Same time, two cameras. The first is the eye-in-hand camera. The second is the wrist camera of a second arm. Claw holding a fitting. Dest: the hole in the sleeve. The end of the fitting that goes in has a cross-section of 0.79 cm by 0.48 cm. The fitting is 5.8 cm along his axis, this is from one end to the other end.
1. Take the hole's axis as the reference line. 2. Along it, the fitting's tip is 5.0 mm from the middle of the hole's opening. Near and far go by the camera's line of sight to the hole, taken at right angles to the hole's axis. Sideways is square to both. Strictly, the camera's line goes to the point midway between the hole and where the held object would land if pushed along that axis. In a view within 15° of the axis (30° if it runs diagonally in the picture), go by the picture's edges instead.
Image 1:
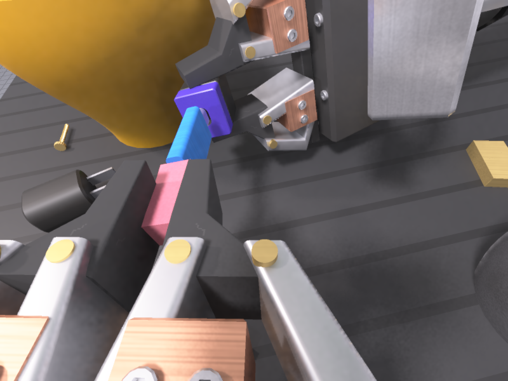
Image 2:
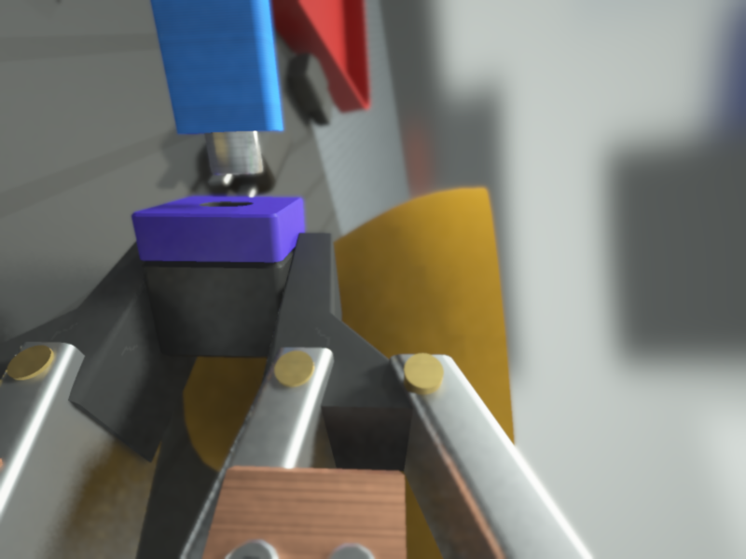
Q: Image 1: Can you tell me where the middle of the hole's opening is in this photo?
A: (203, 117)
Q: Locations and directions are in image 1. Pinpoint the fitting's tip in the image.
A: (202, 116)
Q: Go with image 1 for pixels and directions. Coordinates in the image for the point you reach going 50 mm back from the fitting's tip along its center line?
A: (172, 211)
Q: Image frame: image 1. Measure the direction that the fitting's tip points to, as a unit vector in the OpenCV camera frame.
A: [0.03, -0.73, 0.68]
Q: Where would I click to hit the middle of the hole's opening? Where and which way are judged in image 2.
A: (226, 204)
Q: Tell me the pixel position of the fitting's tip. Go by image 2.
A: (237, 173)
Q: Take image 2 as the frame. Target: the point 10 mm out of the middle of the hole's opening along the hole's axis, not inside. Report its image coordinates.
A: (218, 139)
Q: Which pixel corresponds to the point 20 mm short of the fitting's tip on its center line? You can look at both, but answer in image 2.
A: (214, 22)
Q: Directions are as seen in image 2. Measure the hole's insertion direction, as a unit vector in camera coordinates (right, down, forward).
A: [0.00, 0.94, 0.35]
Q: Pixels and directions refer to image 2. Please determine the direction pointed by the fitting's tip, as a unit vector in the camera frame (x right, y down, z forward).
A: [0.04, 0.93, 0.36]
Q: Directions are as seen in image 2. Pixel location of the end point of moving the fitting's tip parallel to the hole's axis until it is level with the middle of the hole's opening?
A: (241, 205)
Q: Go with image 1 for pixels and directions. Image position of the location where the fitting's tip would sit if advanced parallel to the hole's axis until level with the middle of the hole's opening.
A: (204, 110)
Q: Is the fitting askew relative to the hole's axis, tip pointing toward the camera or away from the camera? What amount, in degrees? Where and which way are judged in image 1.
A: toward, 1.2°
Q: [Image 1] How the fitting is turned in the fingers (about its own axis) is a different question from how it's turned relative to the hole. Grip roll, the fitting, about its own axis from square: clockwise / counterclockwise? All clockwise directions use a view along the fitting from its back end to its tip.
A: counterclockwise
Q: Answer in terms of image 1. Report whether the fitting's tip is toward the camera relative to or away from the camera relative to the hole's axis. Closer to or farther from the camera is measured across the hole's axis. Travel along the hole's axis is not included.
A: toward
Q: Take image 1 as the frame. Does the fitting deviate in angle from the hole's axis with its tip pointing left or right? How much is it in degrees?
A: left, 1.9°
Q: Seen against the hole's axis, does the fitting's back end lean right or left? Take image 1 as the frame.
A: right
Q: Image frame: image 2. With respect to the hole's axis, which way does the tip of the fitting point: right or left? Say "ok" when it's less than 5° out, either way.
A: ok
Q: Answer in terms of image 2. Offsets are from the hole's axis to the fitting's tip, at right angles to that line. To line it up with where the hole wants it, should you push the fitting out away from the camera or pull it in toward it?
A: Push out
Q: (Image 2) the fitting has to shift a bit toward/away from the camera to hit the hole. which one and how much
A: away, 2.6 mm
